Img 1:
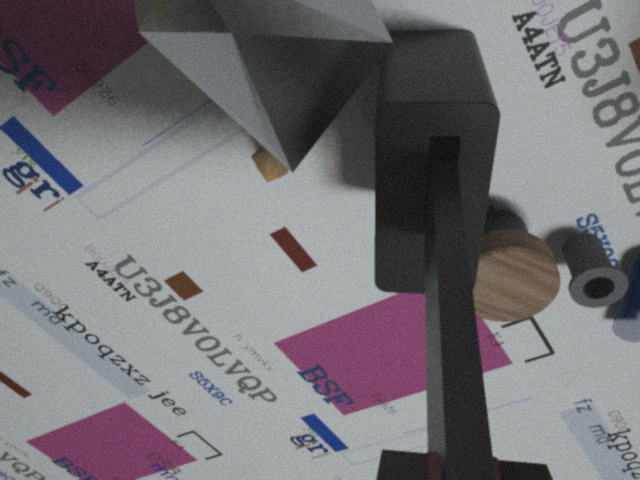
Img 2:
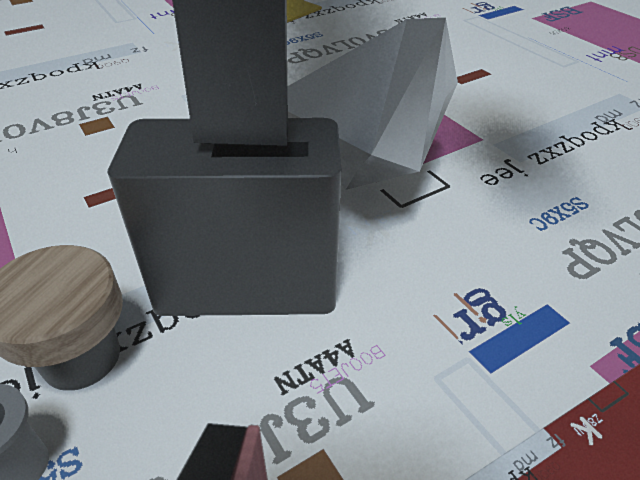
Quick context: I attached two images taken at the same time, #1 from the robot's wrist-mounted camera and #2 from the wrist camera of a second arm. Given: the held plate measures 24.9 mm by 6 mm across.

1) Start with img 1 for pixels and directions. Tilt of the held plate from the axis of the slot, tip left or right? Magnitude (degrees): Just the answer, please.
1 degree right
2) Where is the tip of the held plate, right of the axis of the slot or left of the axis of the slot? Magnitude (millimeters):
0.9 mm left
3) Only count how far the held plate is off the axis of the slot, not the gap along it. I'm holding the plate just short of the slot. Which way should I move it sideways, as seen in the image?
Right.
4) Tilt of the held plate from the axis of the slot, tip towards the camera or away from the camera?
away
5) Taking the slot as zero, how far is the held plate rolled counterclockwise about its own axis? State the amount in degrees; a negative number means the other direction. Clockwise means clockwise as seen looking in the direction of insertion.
-1
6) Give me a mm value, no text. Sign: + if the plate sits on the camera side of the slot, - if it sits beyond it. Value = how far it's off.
-4.8
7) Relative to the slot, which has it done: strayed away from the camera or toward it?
away
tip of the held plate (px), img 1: [439, 204]
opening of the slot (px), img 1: [441, 182]
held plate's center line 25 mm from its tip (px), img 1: [443, 263]
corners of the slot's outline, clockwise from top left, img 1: [430, 135], [460, 135], [451, 223], [424, 223]
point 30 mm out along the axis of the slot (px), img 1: [448, 253]
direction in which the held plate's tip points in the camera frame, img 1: [0.14, -0.58, 0.80]
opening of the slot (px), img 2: [260, 149]
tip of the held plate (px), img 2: [241, 138]
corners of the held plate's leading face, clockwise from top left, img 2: [197, 131], [288, 134], [286, 146], [193, 143]
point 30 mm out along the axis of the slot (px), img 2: [251, 41]
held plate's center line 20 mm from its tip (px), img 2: [235, 67]
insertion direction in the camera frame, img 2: [0.00, 0.73, 0.68]
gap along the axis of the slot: 3.3 mm
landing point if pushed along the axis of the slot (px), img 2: [242, 149]
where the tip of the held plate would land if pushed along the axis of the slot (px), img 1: [439, 198]
